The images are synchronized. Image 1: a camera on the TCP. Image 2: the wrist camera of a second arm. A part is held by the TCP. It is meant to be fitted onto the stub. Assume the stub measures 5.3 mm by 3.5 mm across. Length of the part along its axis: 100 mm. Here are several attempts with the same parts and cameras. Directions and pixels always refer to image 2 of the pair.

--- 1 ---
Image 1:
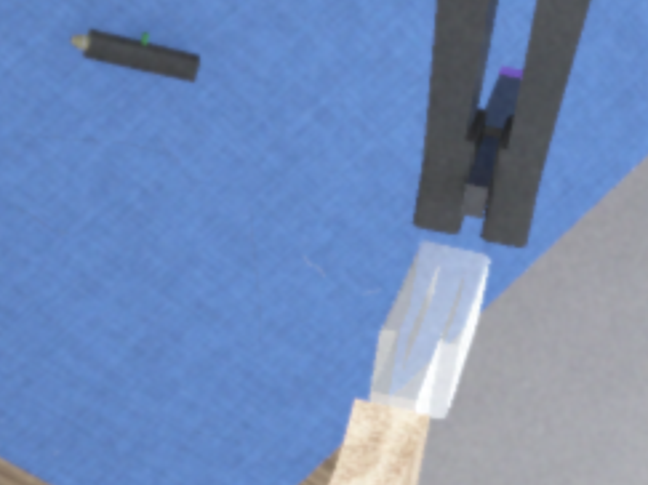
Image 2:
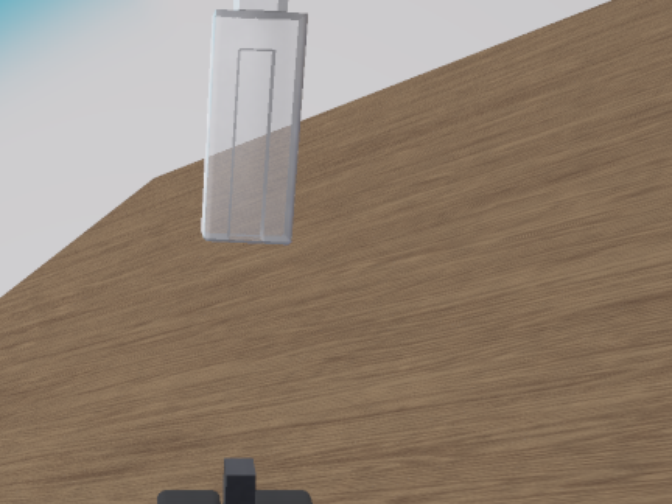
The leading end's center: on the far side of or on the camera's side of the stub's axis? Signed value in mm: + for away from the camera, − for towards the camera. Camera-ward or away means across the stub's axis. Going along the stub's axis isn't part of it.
3
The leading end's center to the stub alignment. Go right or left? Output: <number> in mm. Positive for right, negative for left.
0
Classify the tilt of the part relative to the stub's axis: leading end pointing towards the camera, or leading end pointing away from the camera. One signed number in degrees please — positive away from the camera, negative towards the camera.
-8
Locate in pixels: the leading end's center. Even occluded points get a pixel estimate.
(244, 238)
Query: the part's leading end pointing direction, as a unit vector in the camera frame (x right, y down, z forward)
[-0.04, 0.95, 0.32]

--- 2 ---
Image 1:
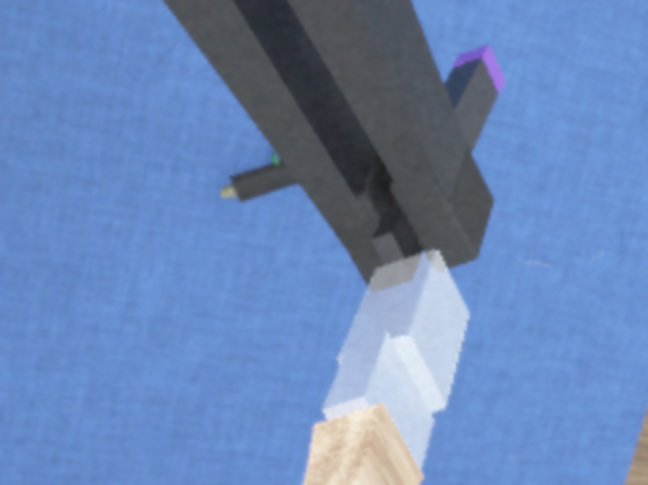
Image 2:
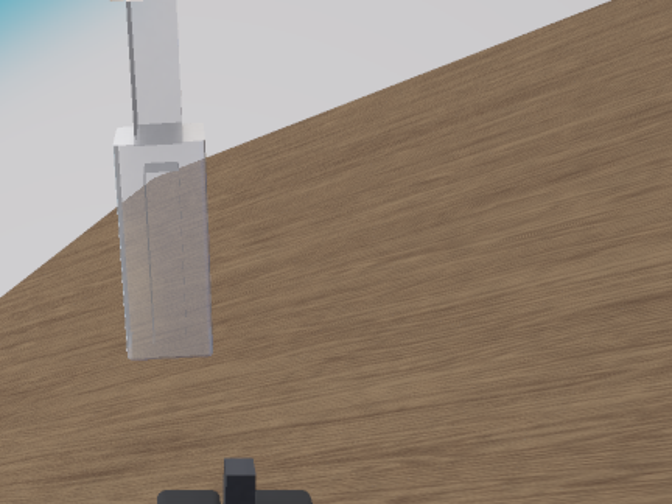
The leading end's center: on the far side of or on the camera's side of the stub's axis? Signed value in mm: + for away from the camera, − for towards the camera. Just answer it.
1
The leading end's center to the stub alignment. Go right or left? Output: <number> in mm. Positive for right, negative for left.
8
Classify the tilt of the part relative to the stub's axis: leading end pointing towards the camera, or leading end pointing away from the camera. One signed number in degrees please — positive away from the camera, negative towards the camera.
0
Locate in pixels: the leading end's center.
(170, 343)
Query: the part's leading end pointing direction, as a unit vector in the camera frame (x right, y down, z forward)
[0.06, 0.89, 0.45]
